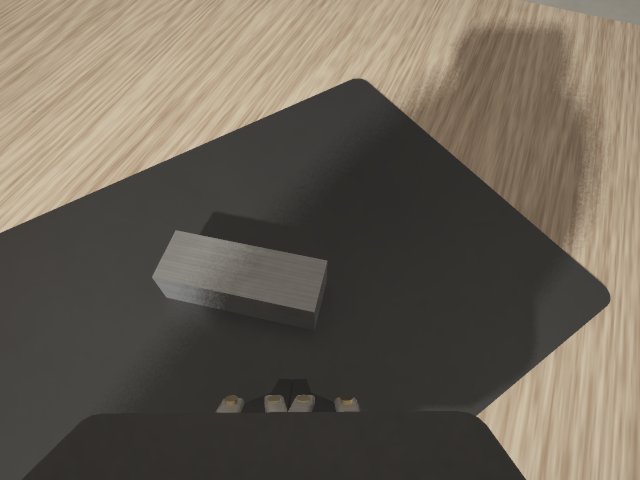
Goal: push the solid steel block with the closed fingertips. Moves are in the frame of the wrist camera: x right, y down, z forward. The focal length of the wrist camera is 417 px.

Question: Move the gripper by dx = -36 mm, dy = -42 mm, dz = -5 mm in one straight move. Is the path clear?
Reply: Yes
